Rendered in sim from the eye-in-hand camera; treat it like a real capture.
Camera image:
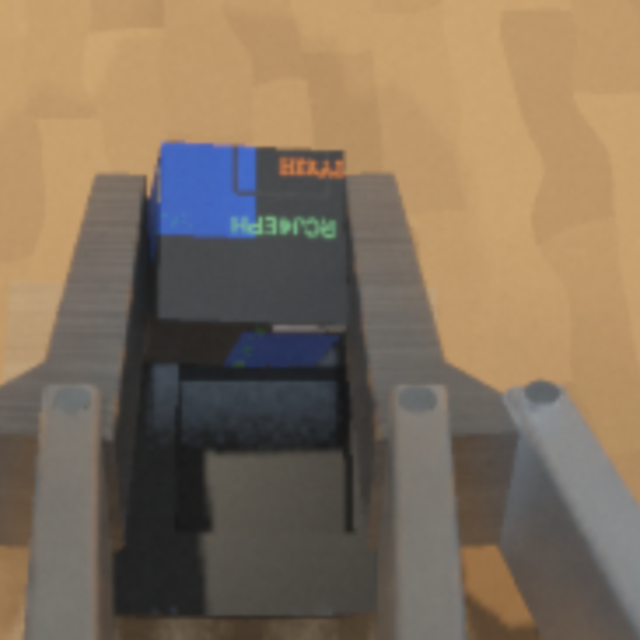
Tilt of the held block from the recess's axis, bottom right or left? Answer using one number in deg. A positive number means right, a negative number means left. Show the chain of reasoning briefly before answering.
Bottom at [228, 285]
20 mm back along its center line: [245, 250]
If it were straight, that would be at [231, 249]
The difference has a component of 13.8 px right
At about 6.46 px/mm, that's 13.8 / 6.46 = 2.1 mm
Its upper end leans asin(2.1 / 20) = 6° that way, so its bottom points left
Answer: -6
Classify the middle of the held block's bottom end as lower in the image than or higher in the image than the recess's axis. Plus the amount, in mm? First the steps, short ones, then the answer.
Bottom at [228, 285], recess at [264, 448]
Gap along the axis ≈ 5.5 mm
Pushed straight in, it lands at [227, 294]
Its miss has a component of 154.4 px up in the image
Scale that way ≈ 5.63 px/mm
Offset = 154.4 / 5.63 = 27.4 mm
Answer: higher, 27.4 mm
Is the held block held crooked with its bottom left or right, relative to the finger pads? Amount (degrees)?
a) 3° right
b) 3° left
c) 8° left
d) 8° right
c
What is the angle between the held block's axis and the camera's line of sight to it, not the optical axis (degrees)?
18°
